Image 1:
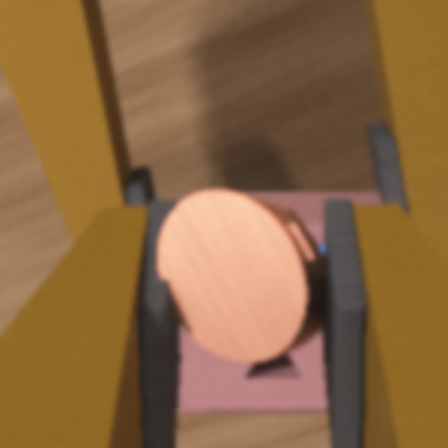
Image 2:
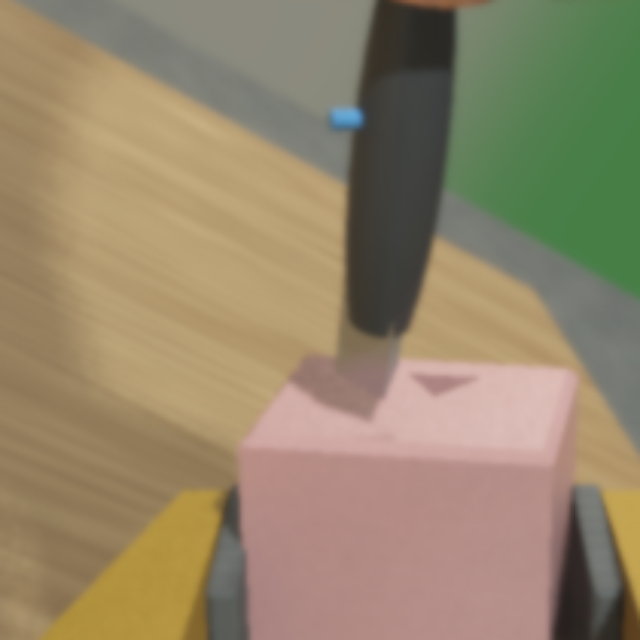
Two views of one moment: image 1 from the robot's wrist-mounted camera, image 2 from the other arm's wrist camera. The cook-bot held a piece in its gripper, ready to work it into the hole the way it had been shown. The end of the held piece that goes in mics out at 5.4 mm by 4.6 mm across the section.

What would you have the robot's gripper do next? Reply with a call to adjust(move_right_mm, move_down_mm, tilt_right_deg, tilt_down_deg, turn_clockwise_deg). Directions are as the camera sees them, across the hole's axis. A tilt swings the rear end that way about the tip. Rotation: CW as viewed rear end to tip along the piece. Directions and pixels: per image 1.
adjust(-3.8, 10.4, 9, 11, 30)
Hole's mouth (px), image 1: (273, 361)
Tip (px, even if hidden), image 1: (308, 275)
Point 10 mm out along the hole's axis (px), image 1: (274, 384)
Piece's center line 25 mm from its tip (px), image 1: (277, 275)
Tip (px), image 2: (372, 380)
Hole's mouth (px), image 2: (441, 382)
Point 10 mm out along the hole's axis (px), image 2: (442, 267)
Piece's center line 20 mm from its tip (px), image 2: (399, 146)
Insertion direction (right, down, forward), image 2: [0.00, 0.92, 0.38]
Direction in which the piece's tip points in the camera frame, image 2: [-0.12, 0.81, 0.57]
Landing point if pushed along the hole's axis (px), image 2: (372, 422)
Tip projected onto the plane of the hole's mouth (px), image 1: (307, 269)
